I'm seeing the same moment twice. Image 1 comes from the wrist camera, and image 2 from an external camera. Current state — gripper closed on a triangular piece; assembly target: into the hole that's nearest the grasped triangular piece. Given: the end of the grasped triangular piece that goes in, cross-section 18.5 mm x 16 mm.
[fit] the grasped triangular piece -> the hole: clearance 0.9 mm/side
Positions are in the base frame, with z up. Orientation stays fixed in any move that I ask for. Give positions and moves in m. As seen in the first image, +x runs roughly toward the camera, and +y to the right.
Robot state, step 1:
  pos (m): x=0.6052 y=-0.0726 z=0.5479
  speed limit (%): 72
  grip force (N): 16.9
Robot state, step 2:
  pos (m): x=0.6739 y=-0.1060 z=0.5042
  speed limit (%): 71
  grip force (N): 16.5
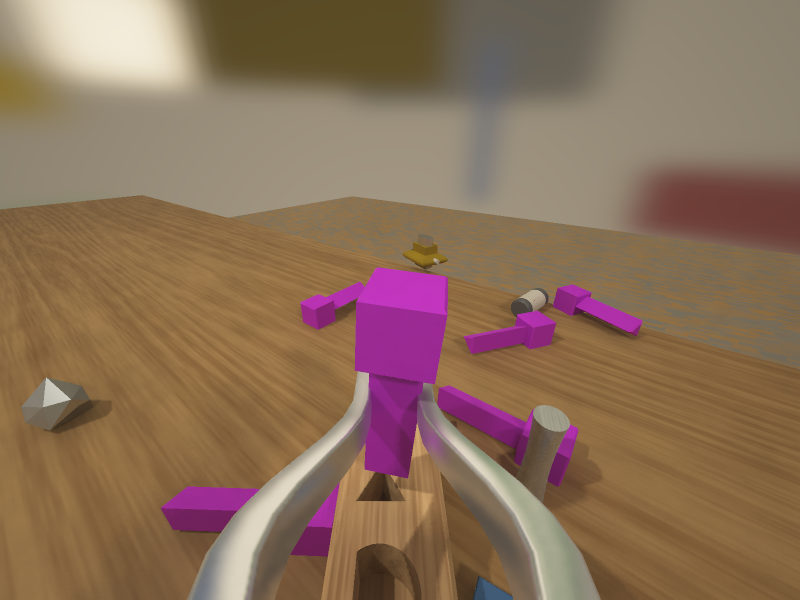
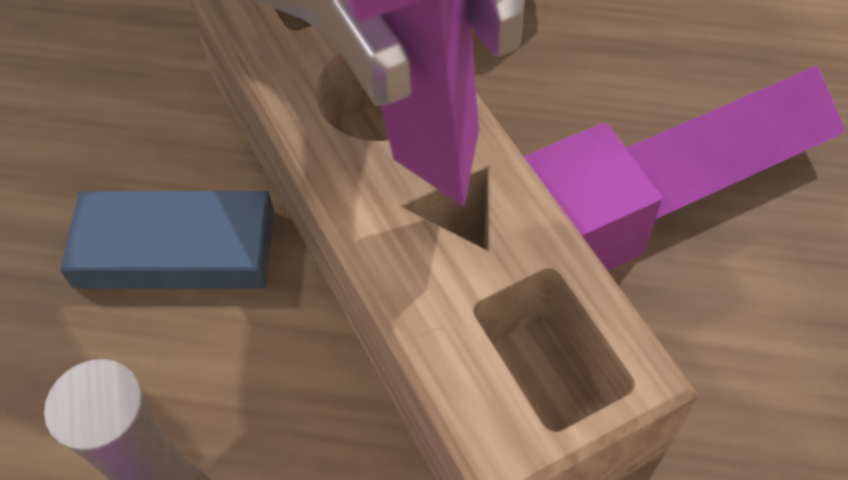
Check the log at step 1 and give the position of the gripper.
x=0.6052 y=-0.0726 z=0.5479

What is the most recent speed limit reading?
71%

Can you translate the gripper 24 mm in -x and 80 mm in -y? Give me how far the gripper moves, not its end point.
x=-0.0240 y=-0.0800 z=0.0000
